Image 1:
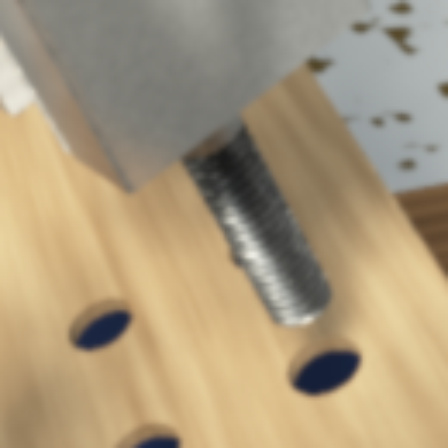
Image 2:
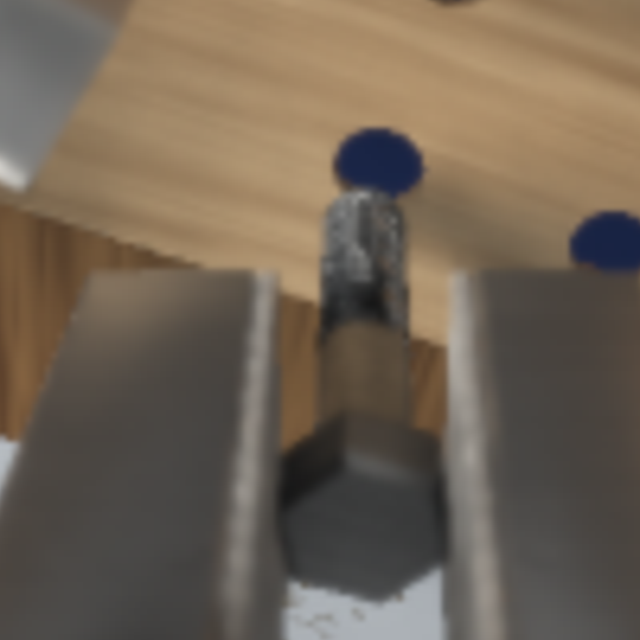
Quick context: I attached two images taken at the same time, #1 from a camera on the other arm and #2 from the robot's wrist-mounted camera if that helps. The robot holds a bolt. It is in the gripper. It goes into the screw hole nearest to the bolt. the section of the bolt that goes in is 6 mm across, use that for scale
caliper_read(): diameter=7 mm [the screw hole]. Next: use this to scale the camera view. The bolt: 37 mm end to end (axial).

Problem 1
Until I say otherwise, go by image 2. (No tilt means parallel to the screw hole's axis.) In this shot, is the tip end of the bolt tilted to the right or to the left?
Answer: It's tilted to the left.

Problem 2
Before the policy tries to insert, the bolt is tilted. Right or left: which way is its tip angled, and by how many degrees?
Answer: Left, 6 degrees

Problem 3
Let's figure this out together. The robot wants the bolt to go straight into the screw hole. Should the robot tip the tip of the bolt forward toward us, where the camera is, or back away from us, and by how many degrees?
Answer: Forward toward us, 2 degrees.

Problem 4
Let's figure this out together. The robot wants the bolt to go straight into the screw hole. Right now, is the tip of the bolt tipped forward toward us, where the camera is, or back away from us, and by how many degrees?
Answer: Back away from us, 2 degrees.
